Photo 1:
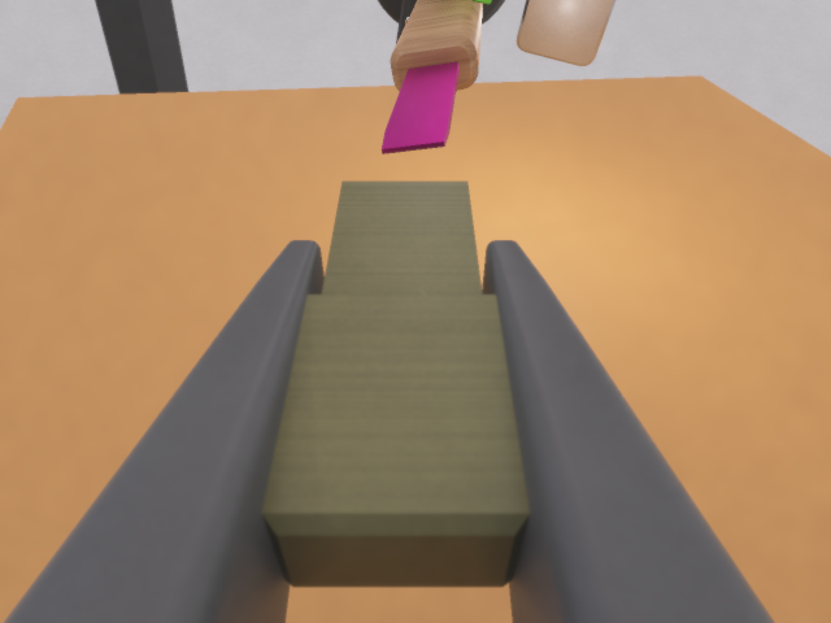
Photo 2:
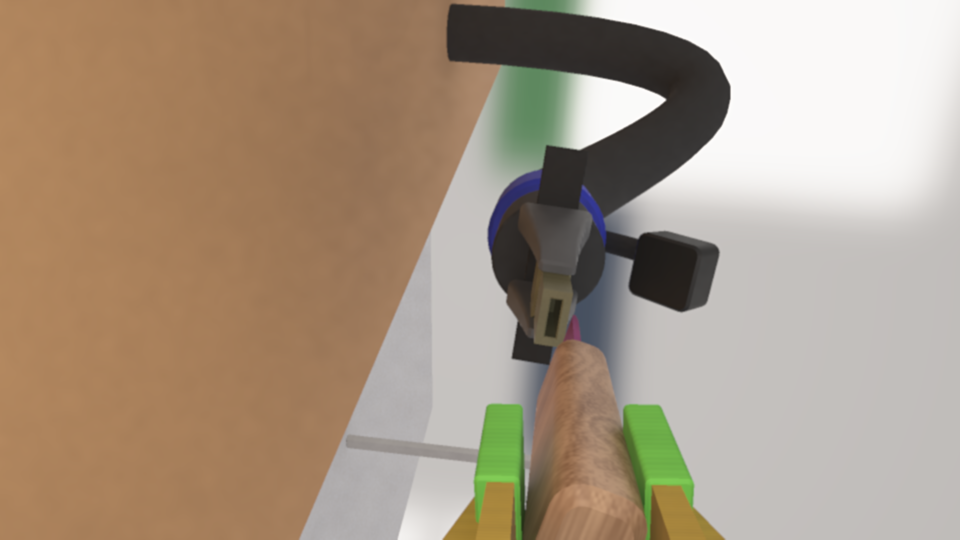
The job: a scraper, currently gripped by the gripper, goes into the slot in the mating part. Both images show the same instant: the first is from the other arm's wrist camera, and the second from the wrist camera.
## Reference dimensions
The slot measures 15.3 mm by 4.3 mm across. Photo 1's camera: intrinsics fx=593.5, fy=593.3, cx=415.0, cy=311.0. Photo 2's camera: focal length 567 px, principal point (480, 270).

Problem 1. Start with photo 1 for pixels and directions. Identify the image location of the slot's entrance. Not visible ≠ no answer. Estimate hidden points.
(405, 207)

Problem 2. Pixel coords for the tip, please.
(412, 148)

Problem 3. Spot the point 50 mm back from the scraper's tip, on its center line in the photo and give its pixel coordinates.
(433, 69)

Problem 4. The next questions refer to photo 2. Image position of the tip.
(568, 331)

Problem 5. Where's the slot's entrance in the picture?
(553, 318)

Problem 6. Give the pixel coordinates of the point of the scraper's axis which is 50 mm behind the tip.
(570, 380)

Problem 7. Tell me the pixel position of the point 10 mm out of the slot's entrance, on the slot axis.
(554, 328)

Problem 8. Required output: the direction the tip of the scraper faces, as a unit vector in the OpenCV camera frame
[0.14, -0.15, 0.98]

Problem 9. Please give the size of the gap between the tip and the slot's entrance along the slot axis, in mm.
13.9 mm

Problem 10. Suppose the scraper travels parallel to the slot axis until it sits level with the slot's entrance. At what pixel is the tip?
(566, 317)

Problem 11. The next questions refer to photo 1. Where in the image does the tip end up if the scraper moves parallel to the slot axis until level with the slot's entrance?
(412, 185)

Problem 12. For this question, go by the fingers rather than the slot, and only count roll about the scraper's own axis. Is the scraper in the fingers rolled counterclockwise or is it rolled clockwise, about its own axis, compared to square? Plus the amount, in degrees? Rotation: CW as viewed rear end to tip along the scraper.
Clockwise, 21°

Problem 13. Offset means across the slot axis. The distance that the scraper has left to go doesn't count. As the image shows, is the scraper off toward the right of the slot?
Yes

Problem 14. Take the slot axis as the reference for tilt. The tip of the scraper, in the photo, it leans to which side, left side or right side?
left

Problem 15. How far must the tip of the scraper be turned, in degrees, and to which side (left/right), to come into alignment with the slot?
6 degrees, right

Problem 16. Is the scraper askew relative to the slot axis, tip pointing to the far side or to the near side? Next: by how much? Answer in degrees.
Near side, 3°

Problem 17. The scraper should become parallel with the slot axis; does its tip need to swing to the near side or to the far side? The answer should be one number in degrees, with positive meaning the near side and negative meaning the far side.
-3

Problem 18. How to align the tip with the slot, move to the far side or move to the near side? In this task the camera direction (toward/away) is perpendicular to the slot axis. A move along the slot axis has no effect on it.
Far side

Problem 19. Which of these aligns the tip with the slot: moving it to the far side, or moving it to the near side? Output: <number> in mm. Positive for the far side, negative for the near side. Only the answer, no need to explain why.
4.7

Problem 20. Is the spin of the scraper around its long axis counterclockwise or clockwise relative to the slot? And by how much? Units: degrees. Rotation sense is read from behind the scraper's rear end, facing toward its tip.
Clockwise, 10°
